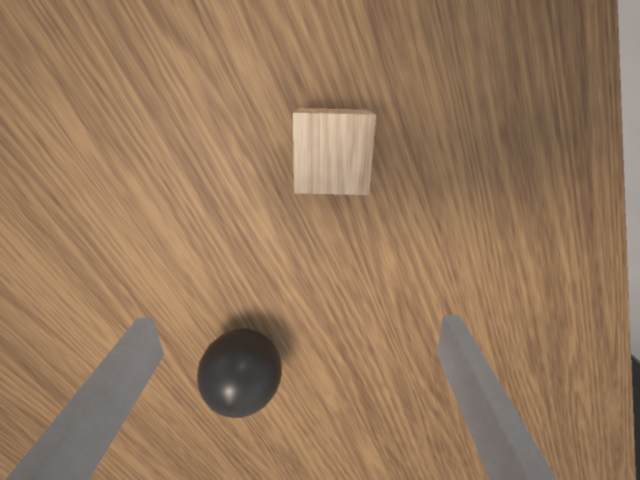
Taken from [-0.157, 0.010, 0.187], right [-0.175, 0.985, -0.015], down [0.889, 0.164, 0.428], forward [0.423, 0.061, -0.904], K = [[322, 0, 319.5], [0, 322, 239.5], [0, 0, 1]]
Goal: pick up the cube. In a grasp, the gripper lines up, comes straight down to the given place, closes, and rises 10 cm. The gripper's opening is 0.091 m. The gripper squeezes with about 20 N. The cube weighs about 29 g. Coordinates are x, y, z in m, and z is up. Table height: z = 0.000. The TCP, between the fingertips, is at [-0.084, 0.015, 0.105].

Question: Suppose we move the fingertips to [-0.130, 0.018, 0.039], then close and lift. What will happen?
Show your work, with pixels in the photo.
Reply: Open fingertips: [231, 158] and [431, 154]
Their height above the table: 0.039 m
Way in: clear.
Between the pads: nothing. They close 0.002 m short of it.
Answer: The fingers miss it, and close on air.

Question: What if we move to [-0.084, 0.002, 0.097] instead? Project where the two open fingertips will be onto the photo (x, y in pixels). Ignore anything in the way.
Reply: [136, 312] and [395, 309]

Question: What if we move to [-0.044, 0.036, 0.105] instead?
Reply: [221, 422] and [457, 422]

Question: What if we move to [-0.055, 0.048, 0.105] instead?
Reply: [253, 407] and [498, 407]

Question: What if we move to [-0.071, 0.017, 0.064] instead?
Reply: [209, 294] and [406, 292]

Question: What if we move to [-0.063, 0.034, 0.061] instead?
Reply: [245, 311] and [433, 309]

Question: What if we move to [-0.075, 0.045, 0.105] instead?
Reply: [249, 367] and [514, 366]

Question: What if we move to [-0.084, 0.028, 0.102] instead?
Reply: [204, 333] and [473, 331]
